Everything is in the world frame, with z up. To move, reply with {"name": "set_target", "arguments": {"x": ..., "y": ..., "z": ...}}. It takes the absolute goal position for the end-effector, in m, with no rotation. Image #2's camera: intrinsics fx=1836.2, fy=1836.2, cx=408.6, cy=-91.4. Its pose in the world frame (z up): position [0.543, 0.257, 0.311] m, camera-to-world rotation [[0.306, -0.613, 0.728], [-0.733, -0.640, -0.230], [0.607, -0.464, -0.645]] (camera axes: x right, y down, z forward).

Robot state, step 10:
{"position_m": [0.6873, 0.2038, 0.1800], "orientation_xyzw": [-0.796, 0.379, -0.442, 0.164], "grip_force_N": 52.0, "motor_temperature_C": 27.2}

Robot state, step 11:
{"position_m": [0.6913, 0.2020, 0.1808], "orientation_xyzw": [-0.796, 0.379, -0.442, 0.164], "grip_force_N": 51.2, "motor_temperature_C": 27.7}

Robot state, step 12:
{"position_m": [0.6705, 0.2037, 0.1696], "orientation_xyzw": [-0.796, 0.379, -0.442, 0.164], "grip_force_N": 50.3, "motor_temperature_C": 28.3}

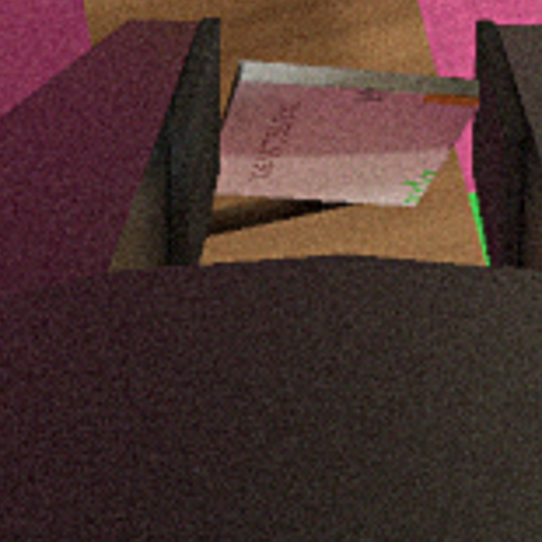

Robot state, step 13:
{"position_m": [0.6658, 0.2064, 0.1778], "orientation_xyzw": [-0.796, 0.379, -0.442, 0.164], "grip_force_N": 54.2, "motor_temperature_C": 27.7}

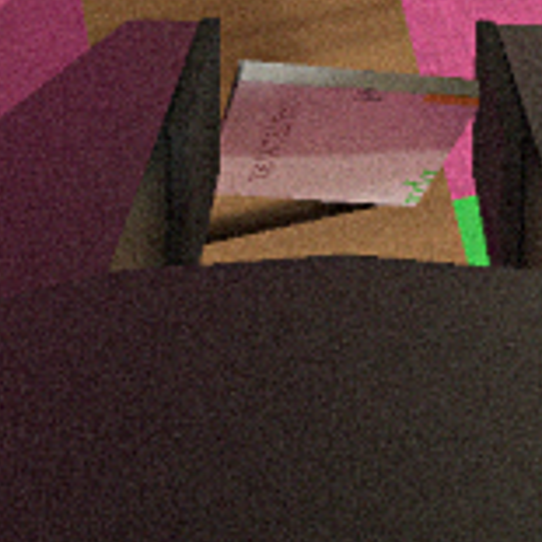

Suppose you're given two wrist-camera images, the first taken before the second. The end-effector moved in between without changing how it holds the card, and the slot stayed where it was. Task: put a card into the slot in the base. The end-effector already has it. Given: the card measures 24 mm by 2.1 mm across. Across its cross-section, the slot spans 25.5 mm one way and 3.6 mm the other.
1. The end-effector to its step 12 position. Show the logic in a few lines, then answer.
Now at [0.6658, 0.2064, 0.1778]
Move by [0.0047, -0.0027, -0.0082]
x: 0.6658 + 0.0047 = 0.6705
y: 0.2064 - 0.0027 = 0.2037
z: 0.1778 - 0.0082 = 0.1696
Answer: {"name": "set_target", "arguments": {"x": 0.6705, "y": 0.2037, "z": 0.1696}}
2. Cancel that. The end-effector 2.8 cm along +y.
{"name": "set_target", "arguments": {"x": 0.6658, "y": 0.2344, "z": 0.1778}}
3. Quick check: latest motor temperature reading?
27.7 C
